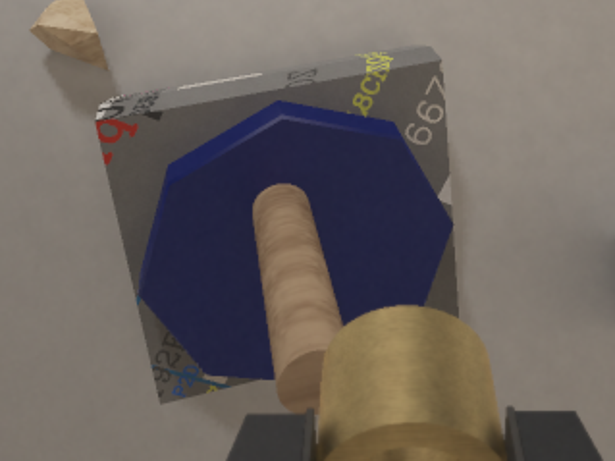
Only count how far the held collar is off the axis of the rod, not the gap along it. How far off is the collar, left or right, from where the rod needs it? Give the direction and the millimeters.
13.6 mm right
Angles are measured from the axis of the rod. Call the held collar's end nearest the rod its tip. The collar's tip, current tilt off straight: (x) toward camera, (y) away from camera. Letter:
x
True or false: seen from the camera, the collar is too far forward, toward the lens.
True
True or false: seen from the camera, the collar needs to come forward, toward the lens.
False
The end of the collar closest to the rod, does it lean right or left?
It leans right.
